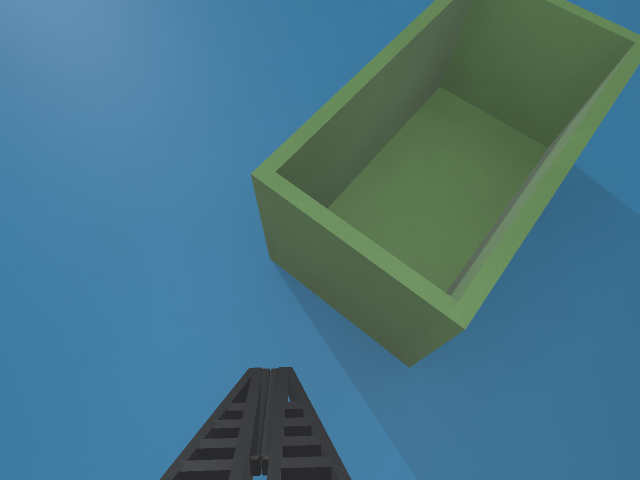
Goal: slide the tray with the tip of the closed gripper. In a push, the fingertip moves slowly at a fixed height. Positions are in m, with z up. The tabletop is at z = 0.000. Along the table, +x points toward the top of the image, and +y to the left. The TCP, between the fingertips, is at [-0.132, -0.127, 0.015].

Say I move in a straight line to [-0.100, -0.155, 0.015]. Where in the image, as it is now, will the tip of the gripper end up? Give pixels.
[369, 264]

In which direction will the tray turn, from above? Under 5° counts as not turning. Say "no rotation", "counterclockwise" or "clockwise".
no rotation
